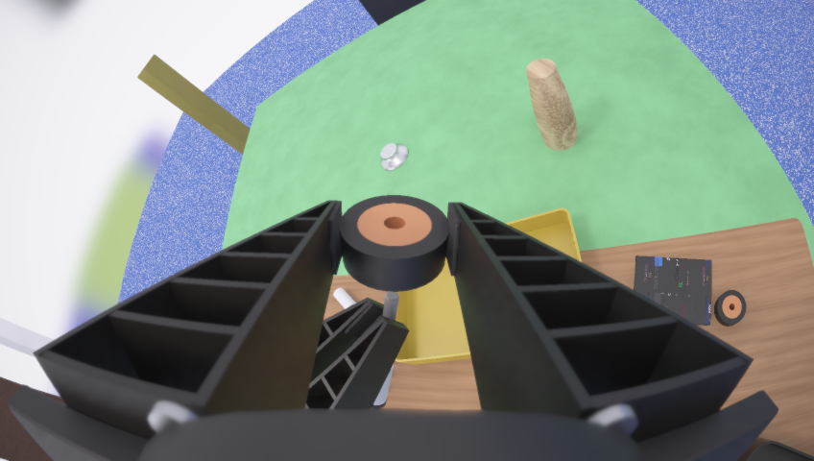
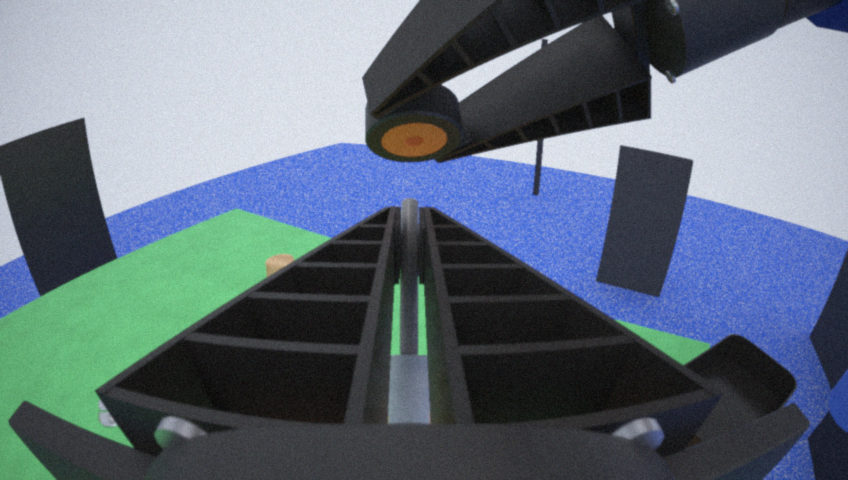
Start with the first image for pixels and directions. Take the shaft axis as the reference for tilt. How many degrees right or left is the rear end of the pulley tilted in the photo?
6° left.
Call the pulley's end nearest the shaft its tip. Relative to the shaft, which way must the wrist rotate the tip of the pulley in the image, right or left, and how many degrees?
Left, 6 degrees
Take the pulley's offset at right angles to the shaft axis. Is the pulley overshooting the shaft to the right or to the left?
left
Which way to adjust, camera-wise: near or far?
Far.
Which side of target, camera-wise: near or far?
Near.
